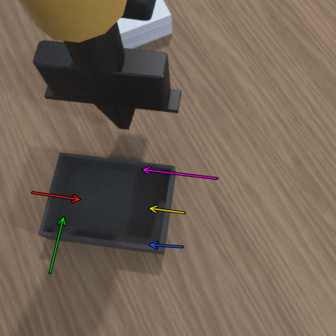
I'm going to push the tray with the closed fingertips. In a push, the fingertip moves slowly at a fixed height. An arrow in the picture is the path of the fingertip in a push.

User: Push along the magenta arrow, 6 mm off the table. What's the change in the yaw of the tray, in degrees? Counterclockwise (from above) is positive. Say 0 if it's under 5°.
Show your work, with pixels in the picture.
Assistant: The push goes from (217, 178) to (143, 169).
In the picture, it goes mostly left.
The center of mass is at (112, 203).
The push's line passes above the center of mass.
Pushing left, above the center of mass, turns it counterclockwise.
Answer: 21
